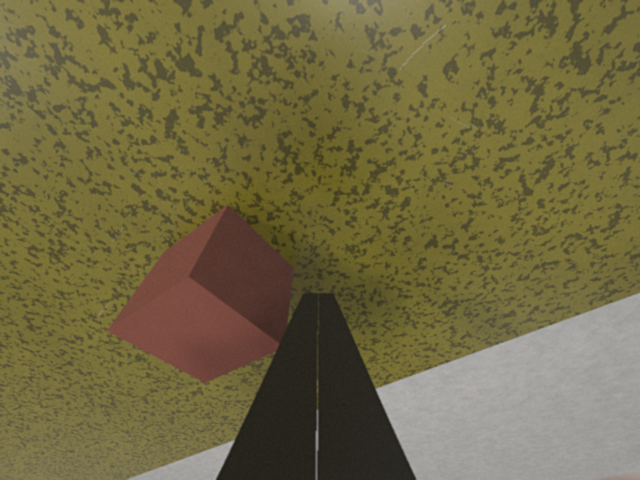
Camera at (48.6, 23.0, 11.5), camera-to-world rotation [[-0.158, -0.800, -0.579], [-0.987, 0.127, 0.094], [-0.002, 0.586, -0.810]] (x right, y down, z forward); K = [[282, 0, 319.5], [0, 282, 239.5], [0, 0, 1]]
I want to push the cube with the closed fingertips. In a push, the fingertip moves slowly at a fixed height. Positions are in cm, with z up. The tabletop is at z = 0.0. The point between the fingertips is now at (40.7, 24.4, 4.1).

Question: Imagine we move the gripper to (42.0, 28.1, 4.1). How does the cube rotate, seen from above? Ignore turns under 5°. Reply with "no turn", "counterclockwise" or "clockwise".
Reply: counterclockwise

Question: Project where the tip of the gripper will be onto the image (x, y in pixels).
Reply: (212, 284)

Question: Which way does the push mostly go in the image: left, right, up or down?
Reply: left

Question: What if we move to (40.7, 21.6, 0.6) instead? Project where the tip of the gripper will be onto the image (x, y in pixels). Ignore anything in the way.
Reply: (377, 235)

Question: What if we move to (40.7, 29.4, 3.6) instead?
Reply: (197, 301)

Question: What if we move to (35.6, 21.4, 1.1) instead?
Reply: (385, 314)
